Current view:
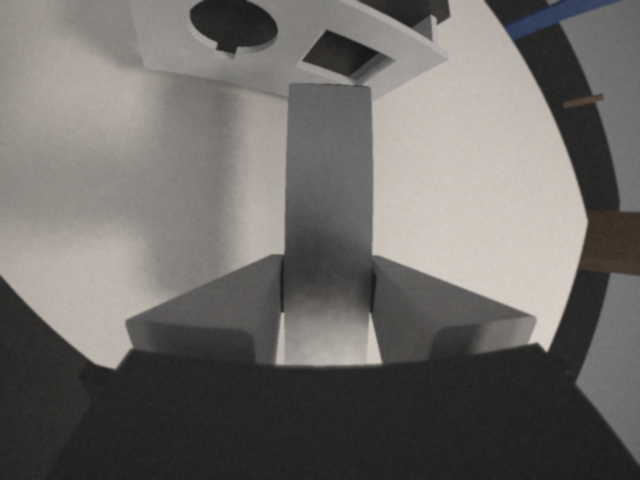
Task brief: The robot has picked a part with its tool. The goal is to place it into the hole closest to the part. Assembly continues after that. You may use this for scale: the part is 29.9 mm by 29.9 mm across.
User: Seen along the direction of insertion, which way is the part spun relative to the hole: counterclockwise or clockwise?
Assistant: It's spun counterclockwise.
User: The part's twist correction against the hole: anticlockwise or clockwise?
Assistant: The twist correction is clockwise.
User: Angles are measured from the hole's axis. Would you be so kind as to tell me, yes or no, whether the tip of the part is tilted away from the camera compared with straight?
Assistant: No
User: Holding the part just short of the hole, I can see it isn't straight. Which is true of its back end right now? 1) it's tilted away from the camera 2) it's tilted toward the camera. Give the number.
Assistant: 1
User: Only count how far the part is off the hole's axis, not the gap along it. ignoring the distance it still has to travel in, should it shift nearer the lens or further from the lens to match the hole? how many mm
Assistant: nearer the lens, 2.9 mm
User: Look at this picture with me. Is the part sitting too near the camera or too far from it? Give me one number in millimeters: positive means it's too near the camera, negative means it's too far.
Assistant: -2.9 mm
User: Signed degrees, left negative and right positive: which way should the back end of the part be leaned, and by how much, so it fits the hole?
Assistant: -6.9°
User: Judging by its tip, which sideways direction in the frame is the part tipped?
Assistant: Left
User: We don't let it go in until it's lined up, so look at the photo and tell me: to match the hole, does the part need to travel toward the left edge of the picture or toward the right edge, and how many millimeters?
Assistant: Toward the right edge, 4.3 mm
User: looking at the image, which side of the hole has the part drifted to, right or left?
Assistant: left
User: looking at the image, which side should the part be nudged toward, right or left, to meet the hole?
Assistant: right
